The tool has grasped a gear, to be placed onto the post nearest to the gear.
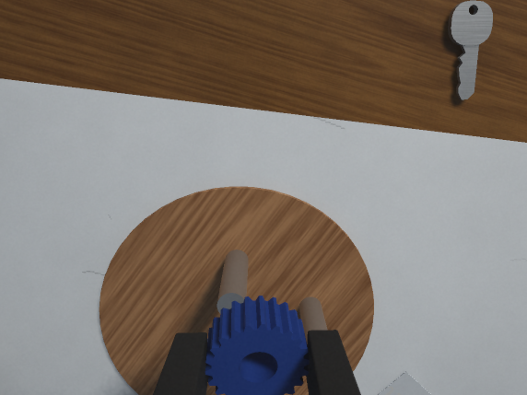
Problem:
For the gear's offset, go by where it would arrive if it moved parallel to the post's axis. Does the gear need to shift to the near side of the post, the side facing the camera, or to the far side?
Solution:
far

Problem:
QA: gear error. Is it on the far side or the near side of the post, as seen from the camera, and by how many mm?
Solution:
Near side, 6.6 mm

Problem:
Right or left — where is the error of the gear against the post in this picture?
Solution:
Right

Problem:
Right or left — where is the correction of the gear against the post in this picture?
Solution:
Left

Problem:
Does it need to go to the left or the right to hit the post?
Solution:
left

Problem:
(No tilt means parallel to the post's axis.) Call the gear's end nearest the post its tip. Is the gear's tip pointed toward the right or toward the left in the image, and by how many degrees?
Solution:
Toward the left, 3°

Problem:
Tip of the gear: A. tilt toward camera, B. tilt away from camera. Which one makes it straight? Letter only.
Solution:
B

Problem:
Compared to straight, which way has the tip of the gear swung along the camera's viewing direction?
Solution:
Toward the camera

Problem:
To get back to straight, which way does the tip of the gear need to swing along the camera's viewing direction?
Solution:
Away from the camera
